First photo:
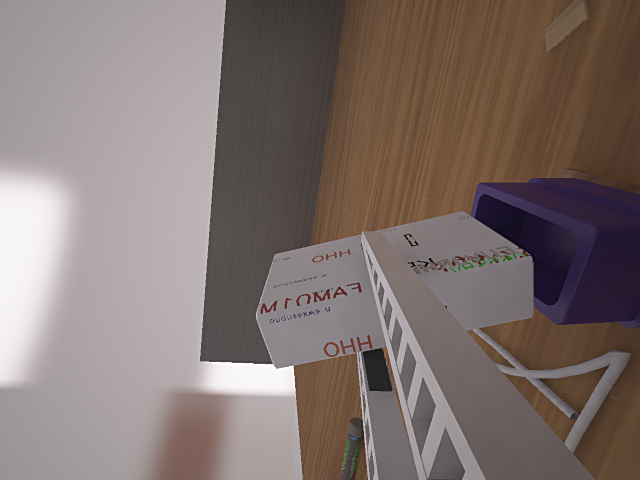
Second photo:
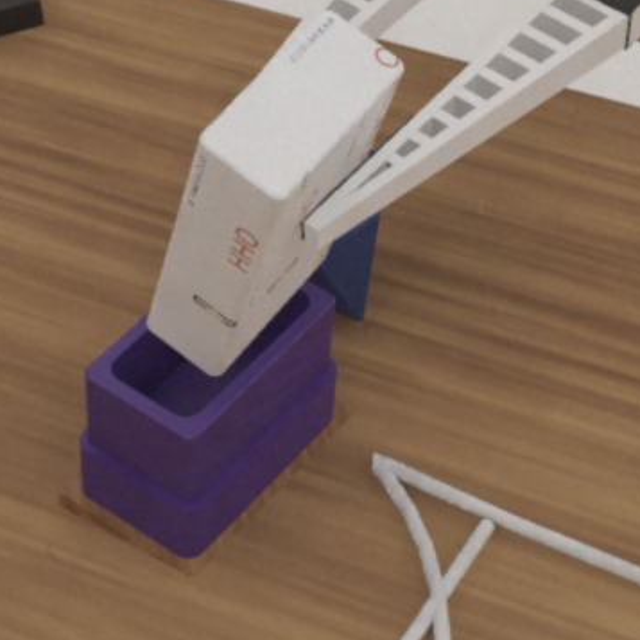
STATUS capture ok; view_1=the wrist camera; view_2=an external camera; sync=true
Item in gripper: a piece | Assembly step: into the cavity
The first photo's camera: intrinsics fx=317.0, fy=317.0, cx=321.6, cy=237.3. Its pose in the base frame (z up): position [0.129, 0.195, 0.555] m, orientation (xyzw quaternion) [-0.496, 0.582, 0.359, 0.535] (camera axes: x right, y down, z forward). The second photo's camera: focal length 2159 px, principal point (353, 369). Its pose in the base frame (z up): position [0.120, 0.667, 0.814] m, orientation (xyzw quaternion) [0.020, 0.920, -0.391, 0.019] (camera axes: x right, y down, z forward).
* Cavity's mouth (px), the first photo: (511, 242)
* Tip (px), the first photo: (492, 256)
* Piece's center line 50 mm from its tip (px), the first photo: (351, 286)
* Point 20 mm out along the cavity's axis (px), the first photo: (460, 243)
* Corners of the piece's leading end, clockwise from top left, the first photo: (463, 211), (533, 256), (533, 317), (466, 255)
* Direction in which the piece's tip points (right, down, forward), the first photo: [0.97, -0.22, -0.07]
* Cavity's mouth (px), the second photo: (212, 334)
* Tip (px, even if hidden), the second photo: (237, 289)
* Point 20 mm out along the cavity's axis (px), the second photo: (213, 275)
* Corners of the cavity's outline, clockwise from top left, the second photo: (102, 370), (234, 251), (317, 299), (188, 423)
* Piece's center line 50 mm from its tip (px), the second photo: (278, 175)
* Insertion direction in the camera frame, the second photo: [-0.06, 0.66, 0.75]
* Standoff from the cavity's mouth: 11 mm
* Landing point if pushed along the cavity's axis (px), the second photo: (236, 321)
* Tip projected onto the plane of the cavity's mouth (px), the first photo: (522, 255)

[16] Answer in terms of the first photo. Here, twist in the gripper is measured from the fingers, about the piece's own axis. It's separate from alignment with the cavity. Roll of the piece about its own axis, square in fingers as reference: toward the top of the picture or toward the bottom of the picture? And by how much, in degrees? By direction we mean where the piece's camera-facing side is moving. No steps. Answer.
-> Up, 4.6 degrees

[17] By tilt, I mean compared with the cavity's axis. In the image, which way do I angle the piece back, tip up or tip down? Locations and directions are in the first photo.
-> Tip down

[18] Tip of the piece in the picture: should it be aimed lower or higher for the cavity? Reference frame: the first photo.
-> lower

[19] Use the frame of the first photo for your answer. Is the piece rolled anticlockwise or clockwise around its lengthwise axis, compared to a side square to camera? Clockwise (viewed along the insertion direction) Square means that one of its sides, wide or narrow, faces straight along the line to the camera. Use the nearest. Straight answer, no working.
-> Clockwise

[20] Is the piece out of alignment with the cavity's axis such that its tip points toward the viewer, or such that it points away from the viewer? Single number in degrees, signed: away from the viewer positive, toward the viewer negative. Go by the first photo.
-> -11.6

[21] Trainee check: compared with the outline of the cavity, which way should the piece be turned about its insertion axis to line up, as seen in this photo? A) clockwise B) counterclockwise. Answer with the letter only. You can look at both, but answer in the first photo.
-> A

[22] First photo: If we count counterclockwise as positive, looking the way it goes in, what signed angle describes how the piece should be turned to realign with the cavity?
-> -2.3°

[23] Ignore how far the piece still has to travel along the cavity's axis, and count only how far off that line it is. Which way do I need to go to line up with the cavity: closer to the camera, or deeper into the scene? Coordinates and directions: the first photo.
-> Deeper into the scene.
